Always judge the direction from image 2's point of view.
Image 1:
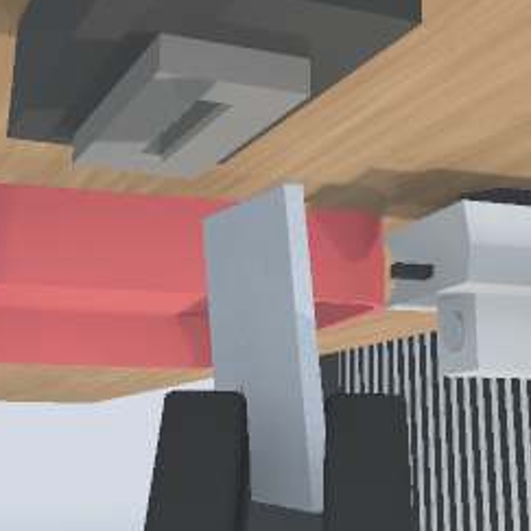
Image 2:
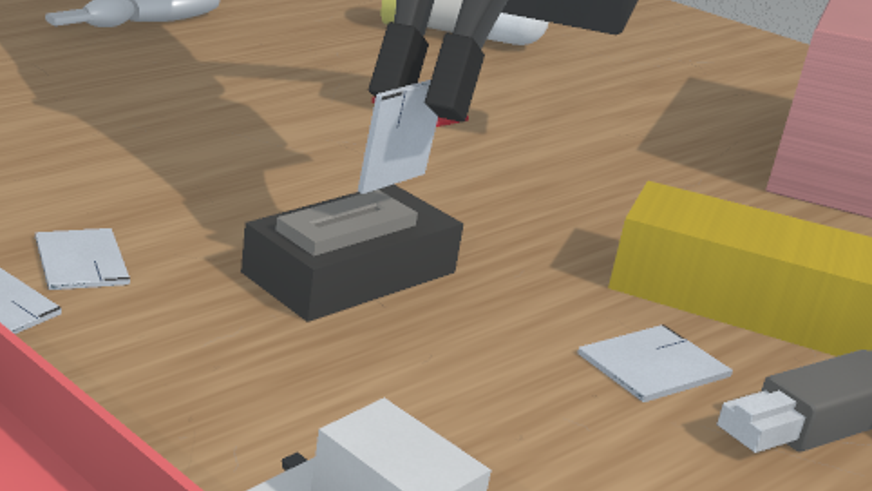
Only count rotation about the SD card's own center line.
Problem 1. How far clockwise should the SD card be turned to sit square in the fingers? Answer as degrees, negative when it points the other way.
-26.9
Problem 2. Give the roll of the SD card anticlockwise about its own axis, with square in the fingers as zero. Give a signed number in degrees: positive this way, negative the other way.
-26.9
